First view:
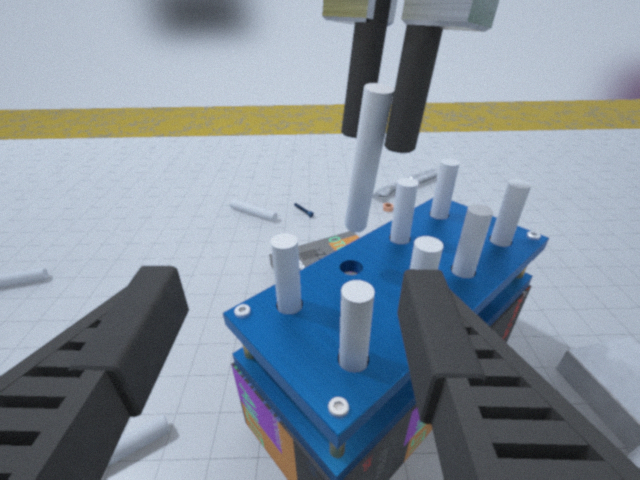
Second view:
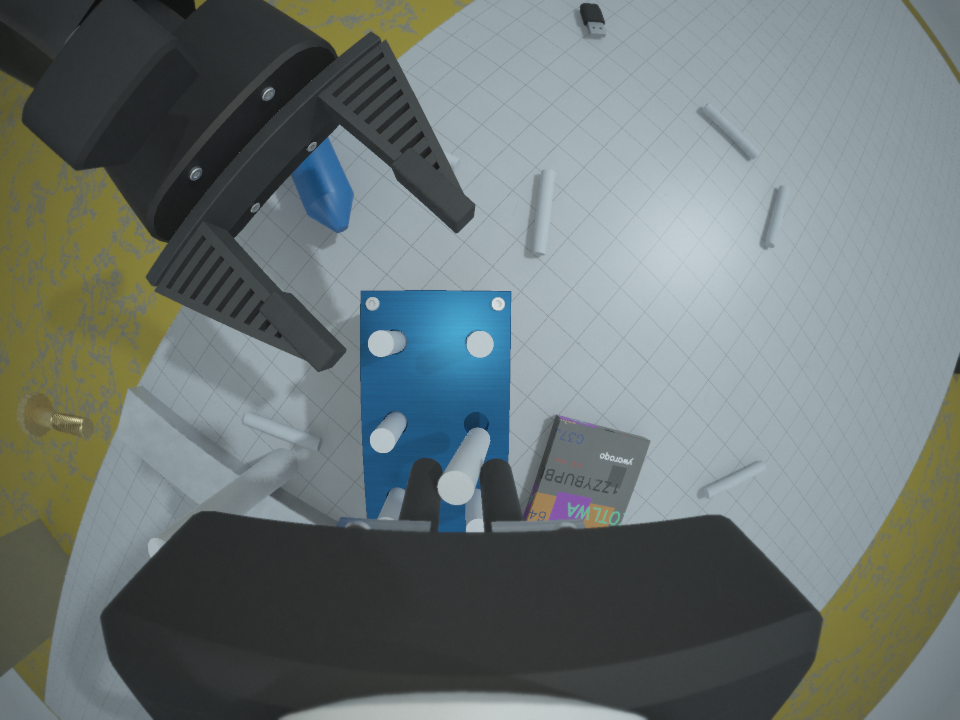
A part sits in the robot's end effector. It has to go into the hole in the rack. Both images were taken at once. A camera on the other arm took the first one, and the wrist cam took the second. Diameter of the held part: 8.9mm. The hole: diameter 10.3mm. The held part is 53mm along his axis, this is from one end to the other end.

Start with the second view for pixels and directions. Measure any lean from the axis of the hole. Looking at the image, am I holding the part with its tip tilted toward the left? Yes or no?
No

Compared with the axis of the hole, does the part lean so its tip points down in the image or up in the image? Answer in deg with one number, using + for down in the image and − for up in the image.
1

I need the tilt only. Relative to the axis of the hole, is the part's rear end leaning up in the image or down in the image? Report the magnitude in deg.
1 degree up
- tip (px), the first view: [355, 226]
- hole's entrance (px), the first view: [351, 267]
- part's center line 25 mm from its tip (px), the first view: [364, 170]
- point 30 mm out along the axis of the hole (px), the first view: [354, 205]
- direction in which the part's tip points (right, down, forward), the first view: [-0.07, 0.74, 0.67]
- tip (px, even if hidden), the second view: [478, 439]
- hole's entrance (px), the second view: [476, 424]
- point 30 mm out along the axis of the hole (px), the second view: [479, 442]
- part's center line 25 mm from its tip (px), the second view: [469, 457]
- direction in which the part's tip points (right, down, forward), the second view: [0.10, -0.04, 0.99]
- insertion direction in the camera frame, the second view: [-0.04, -0.06, 1.00]
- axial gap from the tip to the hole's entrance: 20.2 mm
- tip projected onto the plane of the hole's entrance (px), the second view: [476, 426]
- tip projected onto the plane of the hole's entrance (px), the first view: [353, 266]

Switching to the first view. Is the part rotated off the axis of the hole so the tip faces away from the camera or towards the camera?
away
